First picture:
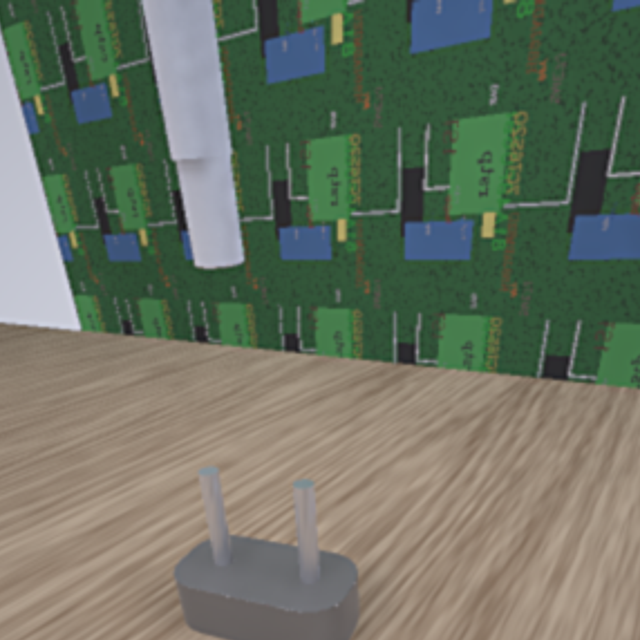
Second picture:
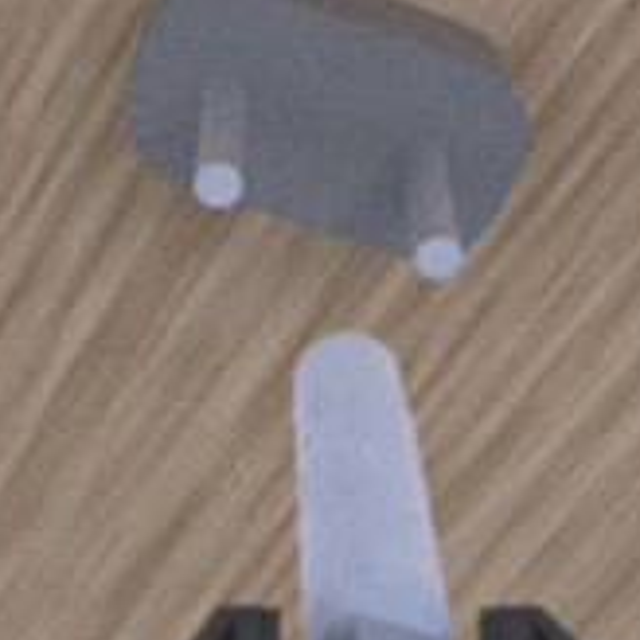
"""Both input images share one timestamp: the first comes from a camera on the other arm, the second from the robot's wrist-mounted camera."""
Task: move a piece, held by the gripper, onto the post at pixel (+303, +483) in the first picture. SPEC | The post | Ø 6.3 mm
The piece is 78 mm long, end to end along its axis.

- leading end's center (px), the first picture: (219, 263)
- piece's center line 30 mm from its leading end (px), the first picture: (191, 88)
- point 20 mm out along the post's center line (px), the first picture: (298, 416)
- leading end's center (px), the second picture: (346, 379)
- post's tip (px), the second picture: (218, 185)
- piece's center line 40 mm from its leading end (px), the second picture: (368, 579)
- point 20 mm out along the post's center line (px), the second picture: (214, 251)
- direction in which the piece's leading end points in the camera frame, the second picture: [0.01, -0.48, 0.88]
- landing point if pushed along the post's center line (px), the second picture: (331, 161)
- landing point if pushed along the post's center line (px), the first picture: (249, 490)
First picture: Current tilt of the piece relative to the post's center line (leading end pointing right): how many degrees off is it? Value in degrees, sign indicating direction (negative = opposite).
1
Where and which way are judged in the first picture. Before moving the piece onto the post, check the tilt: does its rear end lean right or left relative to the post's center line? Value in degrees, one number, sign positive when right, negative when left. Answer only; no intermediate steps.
-1
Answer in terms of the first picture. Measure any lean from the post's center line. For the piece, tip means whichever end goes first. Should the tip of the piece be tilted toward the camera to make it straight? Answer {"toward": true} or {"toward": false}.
{"toward": true}
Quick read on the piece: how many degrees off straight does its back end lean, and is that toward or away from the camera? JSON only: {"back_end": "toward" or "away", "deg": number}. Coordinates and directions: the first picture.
{"back_end": "toward", "deg": 6}
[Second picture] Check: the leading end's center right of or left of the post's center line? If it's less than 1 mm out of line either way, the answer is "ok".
right
